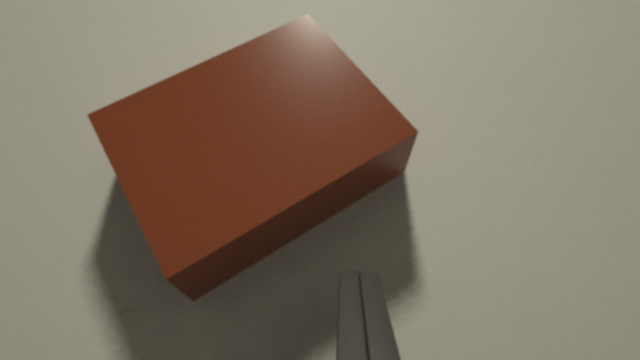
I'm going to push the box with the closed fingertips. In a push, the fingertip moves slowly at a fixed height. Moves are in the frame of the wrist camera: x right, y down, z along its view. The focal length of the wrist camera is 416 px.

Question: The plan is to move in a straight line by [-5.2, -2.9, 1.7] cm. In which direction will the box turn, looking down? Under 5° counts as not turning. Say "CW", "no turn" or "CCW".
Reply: CW
